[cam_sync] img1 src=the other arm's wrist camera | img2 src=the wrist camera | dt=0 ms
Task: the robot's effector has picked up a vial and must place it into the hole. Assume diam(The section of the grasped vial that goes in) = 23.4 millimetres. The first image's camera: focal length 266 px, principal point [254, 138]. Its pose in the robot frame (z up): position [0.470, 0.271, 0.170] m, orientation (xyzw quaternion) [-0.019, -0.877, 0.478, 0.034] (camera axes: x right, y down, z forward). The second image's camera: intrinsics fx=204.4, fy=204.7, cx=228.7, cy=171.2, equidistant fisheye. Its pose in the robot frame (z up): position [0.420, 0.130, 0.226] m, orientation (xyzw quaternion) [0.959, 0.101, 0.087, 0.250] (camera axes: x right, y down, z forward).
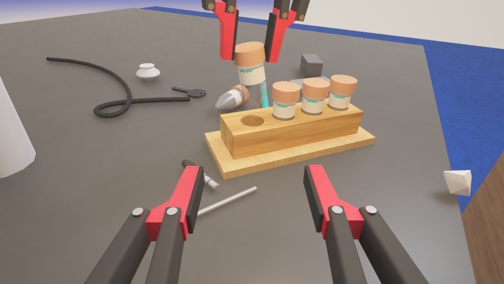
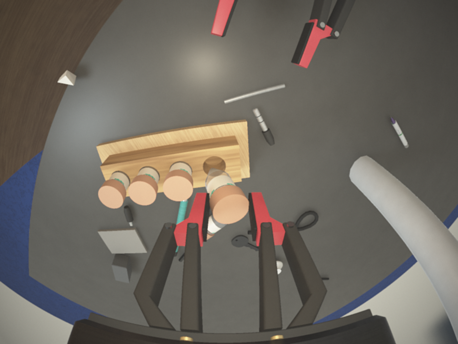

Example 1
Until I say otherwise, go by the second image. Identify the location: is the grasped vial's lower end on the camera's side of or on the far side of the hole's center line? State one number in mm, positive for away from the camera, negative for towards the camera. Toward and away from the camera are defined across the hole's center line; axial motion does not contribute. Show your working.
The second image: tip at [212, 170], hole at [214, 166]
The first image: tip at [257, 107], hole at [252, 120]
Let g be the gap along the axis, d the offset away from the second image's camera, and s the offset to the right in the second image
s ≈ -2.4 mm
In the second image it looks 3.5 mm out along the axis: 0.48 g + 0.88 d + 0.01 s = 3.5
In the first image it looks 13.0 mm out along the axis: 0.87 g + 0.45 d - 0.18 s = 13.0
Solving: g = 17.2 mm, d = -5.4 mm
=> -5.4
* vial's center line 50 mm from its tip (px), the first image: [249, 57]
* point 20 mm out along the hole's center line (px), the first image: [253, 102]
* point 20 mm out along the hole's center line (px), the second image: [215, 176]
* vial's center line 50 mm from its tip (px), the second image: [227, 202]
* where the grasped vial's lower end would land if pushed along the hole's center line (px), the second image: [211, 162]
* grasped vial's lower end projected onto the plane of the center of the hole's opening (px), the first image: [256, 122]
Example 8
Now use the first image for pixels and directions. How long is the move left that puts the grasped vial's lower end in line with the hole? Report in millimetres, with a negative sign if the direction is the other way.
4.2
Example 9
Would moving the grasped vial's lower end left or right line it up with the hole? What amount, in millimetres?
left, 4.2 mm
